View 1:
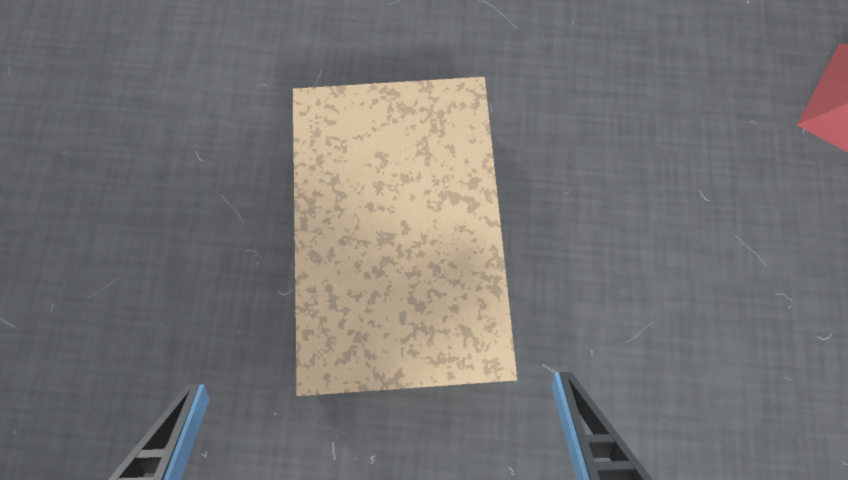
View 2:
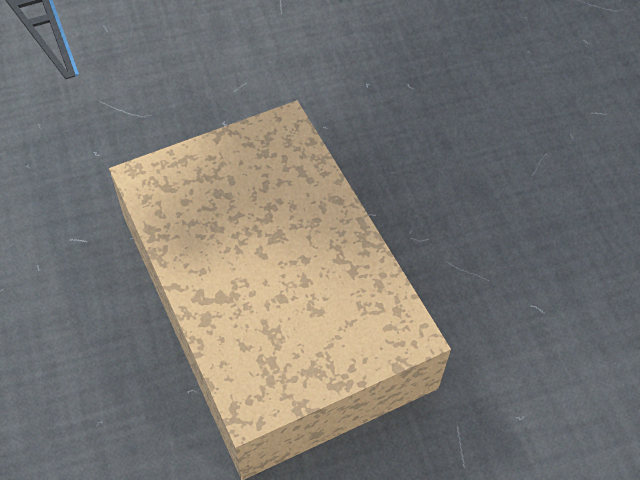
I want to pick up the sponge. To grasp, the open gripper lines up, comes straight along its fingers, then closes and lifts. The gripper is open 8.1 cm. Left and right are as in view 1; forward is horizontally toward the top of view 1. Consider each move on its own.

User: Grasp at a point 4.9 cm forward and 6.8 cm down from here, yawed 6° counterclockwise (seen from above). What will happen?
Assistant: It's held firmly, and lifts cleanly.

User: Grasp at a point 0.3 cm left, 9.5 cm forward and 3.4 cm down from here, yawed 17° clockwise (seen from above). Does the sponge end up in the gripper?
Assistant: No

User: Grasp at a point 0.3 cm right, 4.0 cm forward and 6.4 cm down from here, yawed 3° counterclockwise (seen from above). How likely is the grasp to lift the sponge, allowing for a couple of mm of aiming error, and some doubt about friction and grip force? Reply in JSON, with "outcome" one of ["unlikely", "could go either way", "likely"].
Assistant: {"outcome": "likely"}

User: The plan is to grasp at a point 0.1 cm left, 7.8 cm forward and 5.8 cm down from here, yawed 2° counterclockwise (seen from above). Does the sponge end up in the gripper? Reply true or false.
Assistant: true

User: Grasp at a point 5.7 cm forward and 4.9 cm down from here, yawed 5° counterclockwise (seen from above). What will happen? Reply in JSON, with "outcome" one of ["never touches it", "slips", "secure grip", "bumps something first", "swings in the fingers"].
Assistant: {"outcome": "secure grip"}

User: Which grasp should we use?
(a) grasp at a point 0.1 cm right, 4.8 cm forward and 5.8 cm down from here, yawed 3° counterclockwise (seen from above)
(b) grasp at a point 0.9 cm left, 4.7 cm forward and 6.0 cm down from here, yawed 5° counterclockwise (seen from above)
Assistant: (a)

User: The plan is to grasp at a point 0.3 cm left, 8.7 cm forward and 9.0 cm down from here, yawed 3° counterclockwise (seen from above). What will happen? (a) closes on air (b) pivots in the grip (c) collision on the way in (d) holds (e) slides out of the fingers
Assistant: c
